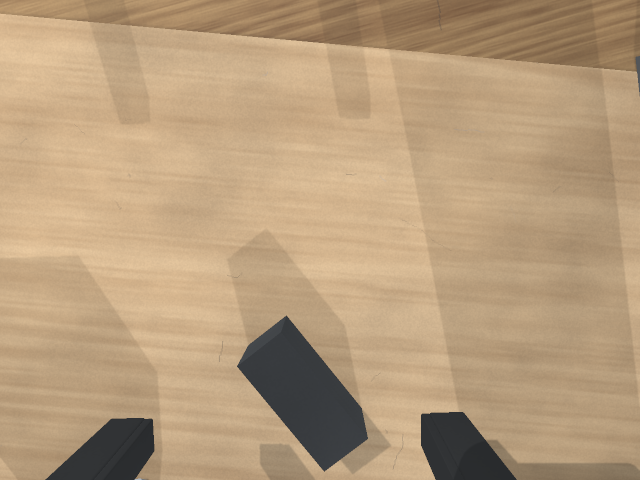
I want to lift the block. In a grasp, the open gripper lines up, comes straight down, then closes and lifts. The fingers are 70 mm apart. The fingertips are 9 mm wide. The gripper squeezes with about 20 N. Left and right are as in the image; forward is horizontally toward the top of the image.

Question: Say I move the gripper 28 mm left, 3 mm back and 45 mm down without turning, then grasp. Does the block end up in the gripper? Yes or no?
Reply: No

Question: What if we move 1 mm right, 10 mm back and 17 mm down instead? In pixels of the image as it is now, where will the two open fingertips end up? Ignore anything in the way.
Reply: (181, 434) and (408, 430)
